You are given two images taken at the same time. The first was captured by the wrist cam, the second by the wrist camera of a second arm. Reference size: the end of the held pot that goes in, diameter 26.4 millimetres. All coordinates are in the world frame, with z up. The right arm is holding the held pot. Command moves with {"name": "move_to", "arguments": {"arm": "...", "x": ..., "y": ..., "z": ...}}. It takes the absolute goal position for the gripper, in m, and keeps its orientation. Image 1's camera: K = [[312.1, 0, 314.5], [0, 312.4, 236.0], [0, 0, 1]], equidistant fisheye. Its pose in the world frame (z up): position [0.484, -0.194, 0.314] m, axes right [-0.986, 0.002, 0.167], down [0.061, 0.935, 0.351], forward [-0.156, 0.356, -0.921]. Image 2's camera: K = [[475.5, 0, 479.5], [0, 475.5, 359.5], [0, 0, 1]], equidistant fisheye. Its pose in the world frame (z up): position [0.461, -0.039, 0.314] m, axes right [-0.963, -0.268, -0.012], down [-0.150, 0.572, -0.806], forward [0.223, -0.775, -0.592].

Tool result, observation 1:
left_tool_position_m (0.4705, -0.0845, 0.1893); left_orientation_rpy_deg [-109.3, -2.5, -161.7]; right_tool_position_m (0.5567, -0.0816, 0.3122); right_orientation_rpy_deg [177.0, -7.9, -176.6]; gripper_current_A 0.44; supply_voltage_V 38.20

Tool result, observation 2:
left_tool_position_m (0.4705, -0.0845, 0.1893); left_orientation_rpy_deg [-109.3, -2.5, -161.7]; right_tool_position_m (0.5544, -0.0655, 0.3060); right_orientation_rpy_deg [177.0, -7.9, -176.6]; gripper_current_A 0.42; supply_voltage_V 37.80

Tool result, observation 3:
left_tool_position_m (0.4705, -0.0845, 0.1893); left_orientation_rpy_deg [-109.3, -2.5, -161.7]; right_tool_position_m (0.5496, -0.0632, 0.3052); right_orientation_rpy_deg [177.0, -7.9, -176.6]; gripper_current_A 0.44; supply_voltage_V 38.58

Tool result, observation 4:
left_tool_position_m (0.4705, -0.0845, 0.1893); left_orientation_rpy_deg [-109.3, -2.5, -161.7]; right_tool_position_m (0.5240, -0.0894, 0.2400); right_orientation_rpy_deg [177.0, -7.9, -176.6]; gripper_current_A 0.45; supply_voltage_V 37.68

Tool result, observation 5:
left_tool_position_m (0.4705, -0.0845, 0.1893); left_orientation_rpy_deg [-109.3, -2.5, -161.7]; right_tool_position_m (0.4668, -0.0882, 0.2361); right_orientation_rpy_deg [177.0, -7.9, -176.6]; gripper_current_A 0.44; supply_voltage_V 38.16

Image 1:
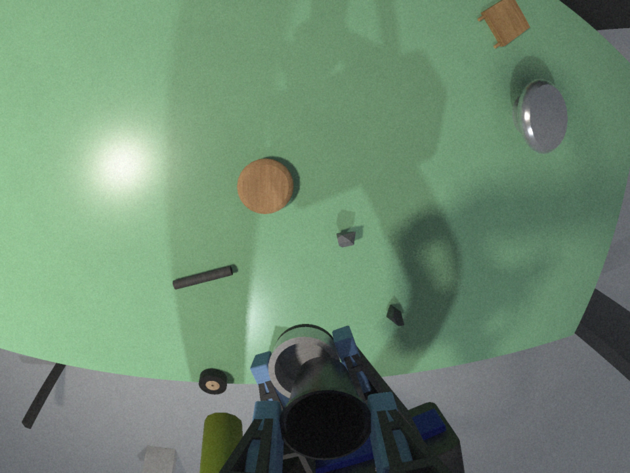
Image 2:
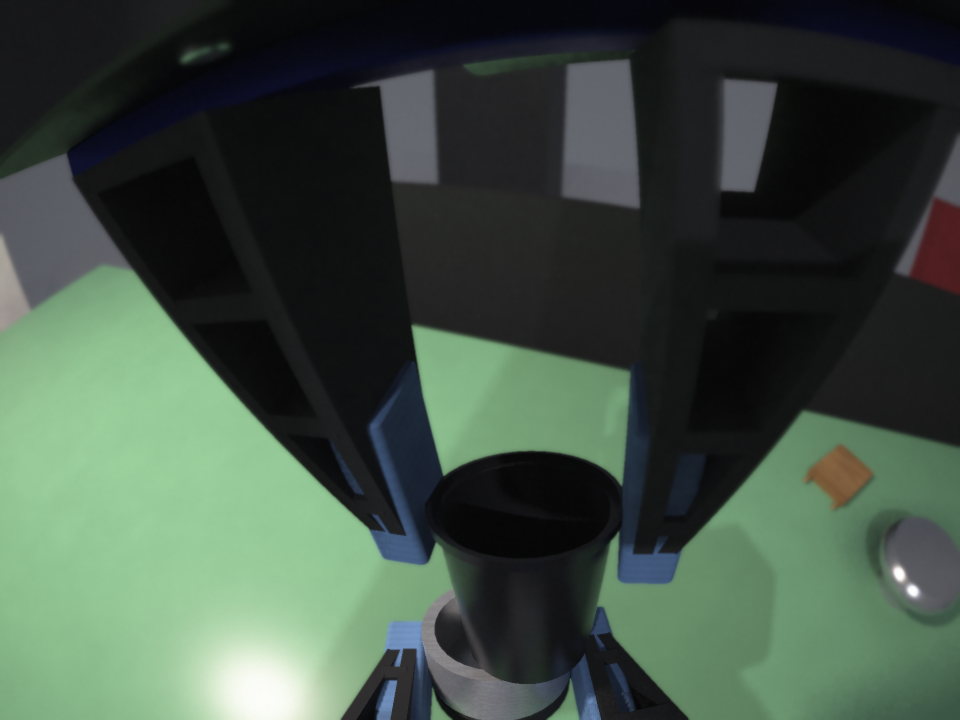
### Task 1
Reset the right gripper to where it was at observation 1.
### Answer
{"name": "move_to", "arguments": {"arm": "right", "x": 0.5567, "y": -0.0816, "z": 0.3122}}
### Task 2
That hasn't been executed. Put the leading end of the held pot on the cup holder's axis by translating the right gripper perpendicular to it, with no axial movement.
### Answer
{"name": "move_to", "arguments": {"arm": "right", "x": 0.4751, "y": -0.0924, "z": 0.2330}}
